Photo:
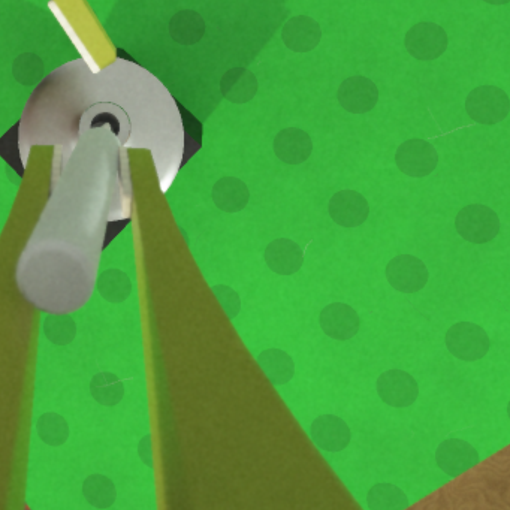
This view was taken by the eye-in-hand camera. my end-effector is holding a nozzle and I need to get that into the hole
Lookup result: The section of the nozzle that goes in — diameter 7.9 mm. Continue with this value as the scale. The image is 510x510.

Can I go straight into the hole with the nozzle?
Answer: No. Swing the nozzle's back end 8 degrees to the right and 19 degrees toward the top of the picture, pivoting on its leading end. Then guide it straight in.
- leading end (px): (107, 125)
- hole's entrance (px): (105, 126)
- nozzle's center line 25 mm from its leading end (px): (99, 148)
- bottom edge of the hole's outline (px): (105, 141)
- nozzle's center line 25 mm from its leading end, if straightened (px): (112, 114)
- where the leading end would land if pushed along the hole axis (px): (105, 127)
